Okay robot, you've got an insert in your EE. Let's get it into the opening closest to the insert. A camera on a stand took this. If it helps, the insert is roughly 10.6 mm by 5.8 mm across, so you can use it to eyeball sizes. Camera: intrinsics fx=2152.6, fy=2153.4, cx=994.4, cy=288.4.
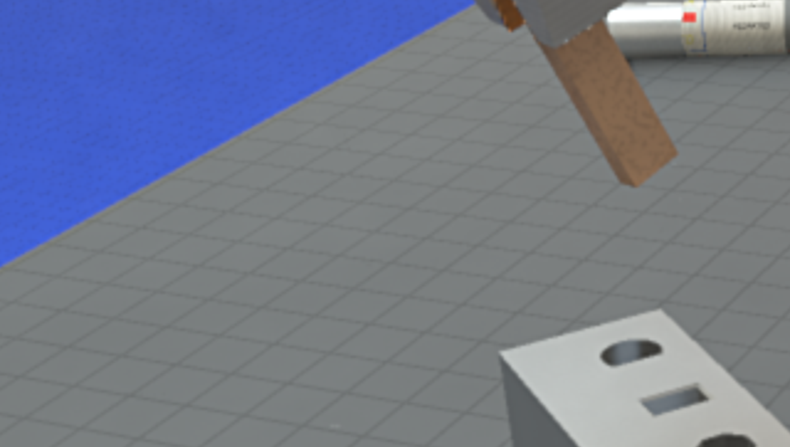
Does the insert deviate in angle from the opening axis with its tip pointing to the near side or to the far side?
Far side
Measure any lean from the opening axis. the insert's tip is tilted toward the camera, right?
no
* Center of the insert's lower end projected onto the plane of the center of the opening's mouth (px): [673, 391]
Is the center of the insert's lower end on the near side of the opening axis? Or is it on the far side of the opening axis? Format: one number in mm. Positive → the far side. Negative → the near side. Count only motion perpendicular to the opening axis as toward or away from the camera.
3.3
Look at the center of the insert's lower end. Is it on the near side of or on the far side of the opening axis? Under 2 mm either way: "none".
Far side
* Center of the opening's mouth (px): [676, 399]
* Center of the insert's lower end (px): [649, 168]
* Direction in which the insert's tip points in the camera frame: [0.37, 0.76, 0.53]
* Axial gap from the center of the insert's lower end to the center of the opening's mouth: 46.5 mm
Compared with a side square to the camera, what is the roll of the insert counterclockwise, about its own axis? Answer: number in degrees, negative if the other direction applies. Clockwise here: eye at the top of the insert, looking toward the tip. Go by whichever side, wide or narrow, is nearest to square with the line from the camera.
22
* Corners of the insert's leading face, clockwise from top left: [620, 182], [662, 148], [679, 153], [636, 188]
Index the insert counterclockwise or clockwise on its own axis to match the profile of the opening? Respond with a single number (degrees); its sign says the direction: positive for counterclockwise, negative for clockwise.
-11
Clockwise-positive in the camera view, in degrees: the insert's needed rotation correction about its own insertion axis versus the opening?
11°
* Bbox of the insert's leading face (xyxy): [620, 148, 679, 188]
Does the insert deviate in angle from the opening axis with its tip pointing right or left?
Right
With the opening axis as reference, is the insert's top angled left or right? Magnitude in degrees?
Left, 21°
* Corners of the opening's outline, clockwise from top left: [641, 400], [697, 384], [711, 398], [655, 414]
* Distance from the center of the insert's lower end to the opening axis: 3.3 mm
